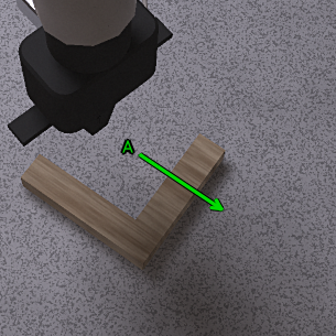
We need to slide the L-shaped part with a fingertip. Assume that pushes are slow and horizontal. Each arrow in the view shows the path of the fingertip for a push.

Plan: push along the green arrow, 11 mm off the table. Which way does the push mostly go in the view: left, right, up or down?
right

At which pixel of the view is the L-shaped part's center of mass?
[129, 201]

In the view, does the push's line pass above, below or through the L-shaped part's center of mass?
Above it

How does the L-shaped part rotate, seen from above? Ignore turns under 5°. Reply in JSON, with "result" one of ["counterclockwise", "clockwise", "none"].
{"result": "clockwise"}
